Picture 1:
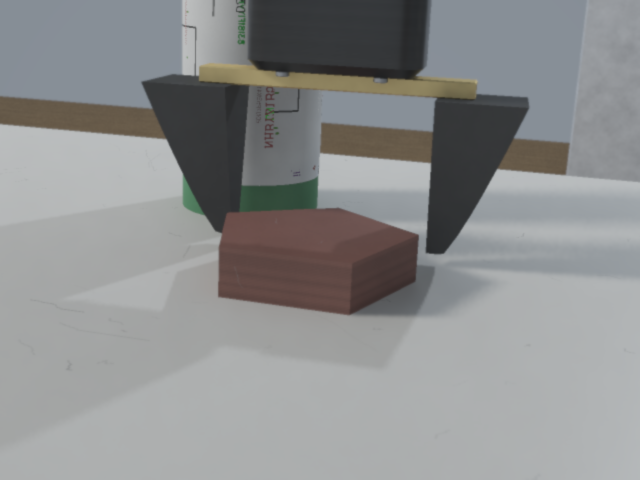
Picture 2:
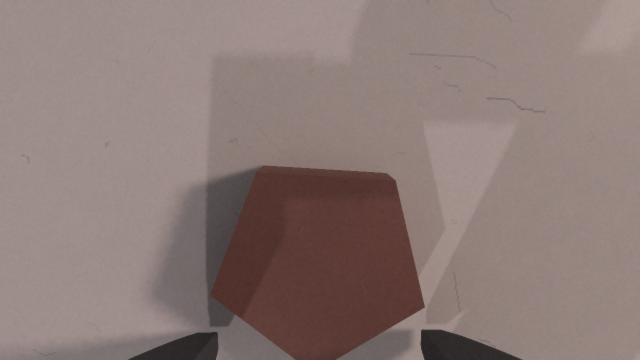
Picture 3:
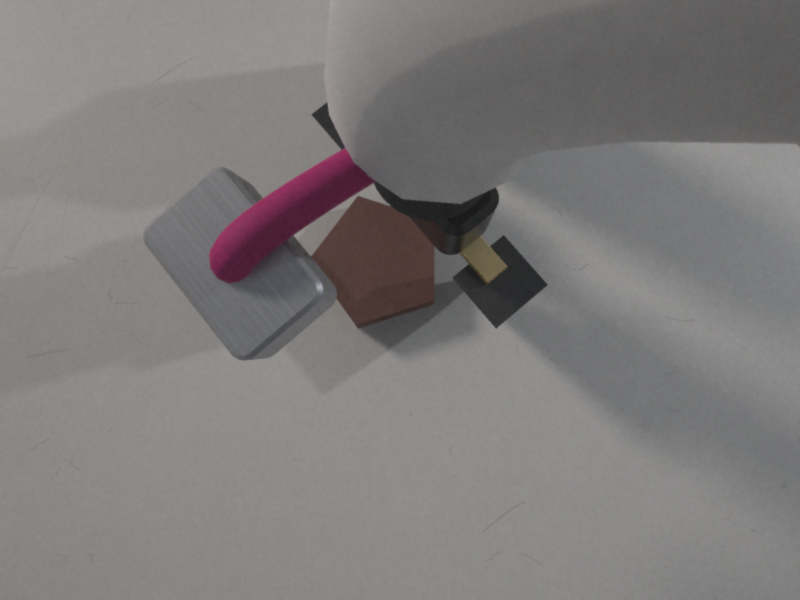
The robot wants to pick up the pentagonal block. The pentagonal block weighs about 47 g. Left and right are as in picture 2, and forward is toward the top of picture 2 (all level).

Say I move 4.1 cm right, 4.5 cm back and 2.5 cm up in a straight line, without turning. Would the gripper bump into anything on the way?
Yes.
